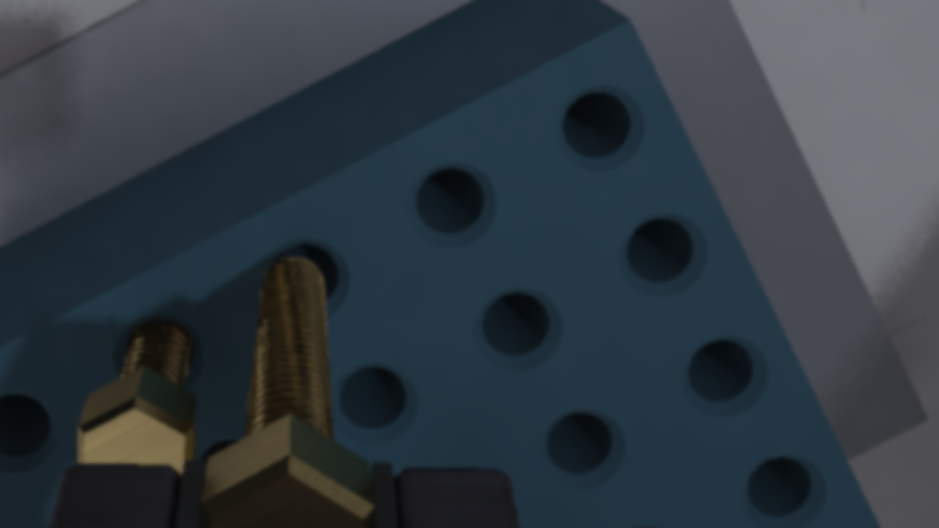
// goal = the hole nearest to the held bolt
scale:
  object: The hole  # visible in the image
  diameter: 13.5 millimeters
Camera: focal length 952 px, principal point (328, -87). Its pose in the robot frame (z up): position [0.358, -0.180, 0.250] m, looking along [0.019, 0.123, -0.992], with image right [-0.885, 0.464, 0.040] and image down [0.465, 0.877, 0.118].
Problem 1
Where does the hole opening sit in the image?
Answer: (304, 281)

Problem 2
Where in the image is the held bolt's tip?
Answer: (293, 286)

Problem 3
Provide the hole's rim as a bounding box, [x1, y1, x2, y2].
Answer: [270, 248, 339, 313]

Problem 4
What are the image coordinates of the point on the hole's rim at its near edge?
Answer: (304, 248)

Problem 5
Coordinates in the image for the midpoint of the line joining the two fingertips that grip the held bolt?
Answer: (287, 501)

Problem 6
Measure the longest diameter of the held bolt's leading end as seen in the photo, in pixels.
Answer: 62 px

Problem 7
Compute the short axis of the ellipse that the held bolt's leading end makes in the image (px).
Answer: 61 px

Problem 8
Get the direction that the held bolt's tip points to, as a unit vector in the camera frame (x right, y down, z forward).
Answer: [-0.03, 0.01, 1.00]

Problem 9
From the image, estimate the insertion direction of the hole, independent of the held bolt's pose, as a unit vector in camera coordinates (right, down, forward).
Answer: [-0.04, -0.12, 0.99]

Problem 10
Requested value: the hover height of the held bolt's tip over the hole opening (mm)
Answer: 6.6 mm

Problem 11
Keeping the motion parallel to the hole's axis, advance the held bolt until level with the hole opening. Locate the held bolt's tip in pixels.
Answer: (293, 269)

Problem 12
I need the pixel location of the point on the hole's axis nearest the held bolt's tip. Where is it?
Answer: (305, 299)

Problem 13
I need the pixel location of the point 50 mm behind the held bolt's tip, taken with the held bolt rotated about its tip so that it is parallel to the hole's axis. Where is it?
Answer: (294, 474)

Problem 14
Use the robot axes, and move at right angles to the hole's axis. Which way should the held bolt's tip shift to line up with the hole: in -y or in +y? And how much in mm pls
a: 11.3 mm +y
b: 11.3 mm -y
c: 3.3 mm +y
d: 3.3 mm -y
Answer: c

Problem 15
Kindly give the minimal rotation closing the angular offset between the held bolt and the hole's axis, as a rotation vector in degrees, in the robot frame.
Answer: [-7, 3, 0]

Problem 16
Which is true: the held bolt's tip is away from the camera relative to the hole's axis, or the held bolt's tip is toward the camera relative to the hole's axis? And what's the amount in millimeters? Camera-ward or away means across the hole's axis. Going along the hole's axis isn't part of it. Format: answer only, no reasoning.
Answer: Toward, 2.6 mm

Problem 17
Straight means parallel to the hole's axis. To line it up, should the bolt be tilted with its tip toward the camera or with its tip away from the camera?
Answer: Tilt it 7° with its tip toward the camera.

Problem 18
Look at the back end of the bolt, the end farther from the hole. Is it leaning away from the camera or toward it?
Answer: Toward it

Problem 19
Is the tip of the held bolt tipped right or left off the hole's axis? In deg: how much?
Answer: Right, 1 deg

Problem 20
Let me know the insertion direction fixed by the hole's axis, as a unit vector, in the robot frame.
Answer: [0.00, 0.00, -1.00]
